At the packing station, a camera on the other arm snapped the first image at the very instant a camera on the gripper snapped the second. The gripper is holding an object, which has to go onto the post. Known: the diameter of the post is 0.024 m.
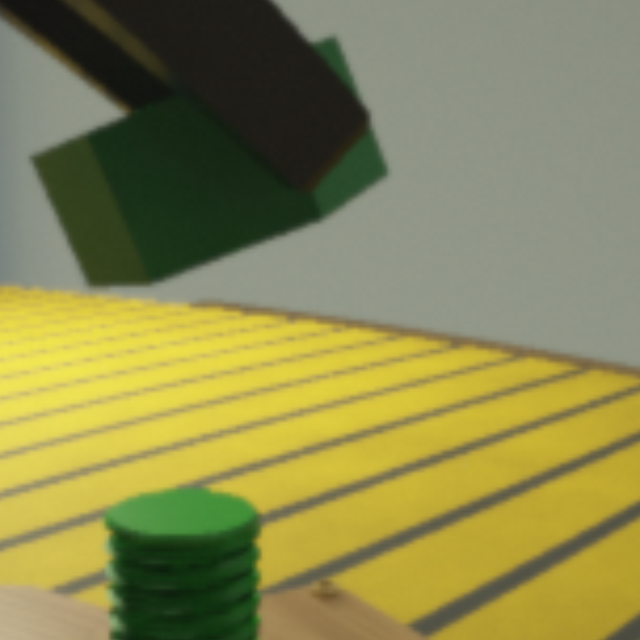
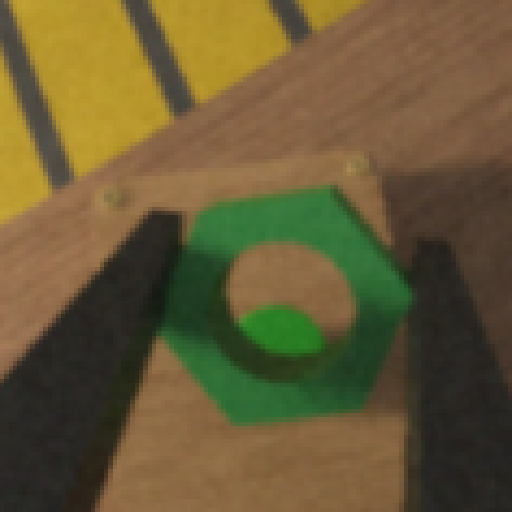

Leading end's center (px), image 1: (237, 230)
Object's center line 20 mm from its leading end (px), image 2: (281, 313)
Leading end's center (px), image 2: (293, 291)
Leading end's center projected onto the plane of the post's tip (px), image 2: (299, 322)

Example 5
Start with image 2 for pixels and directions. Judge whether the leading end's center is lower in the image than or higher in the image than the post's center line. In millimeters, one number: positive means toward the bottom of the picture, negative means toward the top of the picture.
-7.2

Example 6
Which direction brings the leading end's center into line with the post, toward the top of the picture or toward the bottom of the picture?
Down
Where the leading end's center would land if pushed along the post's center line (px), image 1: (240, 514)
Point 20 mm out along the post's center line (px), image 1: (178, 377)

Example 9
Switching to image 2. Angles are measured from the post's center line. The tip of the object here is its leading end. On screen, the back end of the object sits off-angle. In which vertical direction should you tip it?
Up

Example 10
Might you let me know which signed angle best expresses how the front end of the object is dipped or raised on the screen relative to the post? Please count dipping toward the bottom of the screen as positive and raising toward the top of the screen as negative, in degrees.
-21°
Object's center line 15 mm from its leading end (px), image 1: (195, 129)

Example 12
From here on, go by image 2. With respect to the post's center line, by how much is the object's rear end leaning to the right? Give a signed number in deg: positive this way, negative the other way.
-5
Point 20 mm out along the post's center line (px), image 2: (271, 342)
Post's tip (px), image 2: (276, 353)
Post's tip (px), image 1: (182, 510)
